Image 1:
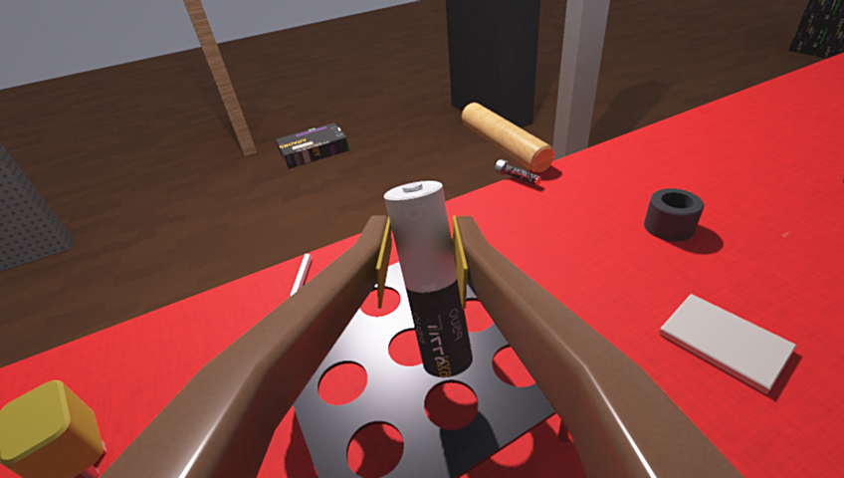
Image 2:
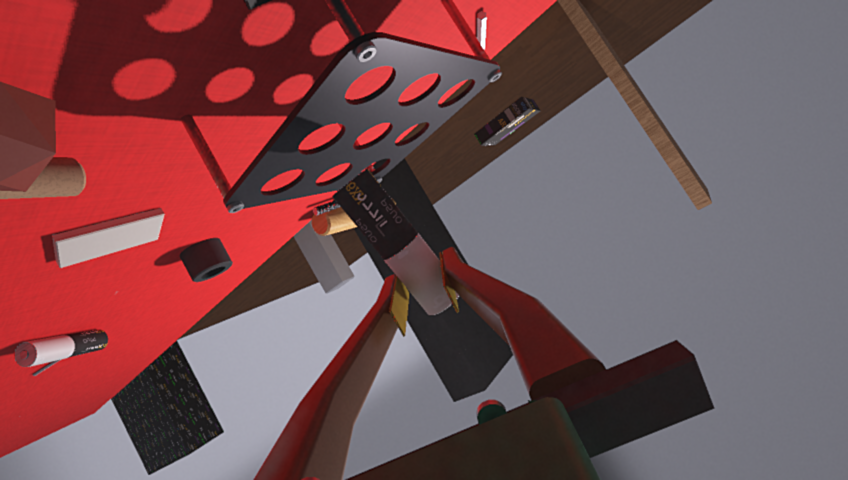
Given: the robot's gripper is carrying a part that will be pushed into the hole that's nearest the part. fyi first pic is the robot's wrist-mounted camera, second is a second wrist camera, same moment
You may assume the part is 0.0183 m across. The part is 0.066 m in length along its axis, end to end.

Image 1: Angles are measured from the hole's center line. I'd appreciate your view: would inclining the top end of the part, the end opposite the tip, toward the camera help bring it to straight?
Yes

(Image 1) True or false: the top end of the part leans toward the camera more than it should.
False

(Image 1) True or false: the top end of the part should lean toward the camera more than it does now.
True

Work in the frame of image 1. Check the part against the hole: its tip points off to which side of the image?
Right

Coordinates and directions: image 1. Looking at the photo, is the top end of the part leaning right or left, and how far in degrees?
Left, 5°

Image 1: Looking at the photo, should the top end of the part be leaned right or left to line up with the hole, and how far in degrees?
Right, 5°

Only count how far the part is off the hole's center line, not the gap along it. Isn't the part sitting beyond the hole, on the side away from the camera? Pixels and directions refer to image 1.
Yes

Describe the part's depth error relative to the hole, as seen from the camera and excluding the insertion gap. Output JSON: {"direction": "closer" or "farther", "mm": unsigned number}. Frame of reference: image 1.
{"direction": "farther", "mm": 5.6}

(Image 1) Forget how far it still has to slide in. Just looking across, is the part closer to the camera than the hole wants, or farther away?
farther away
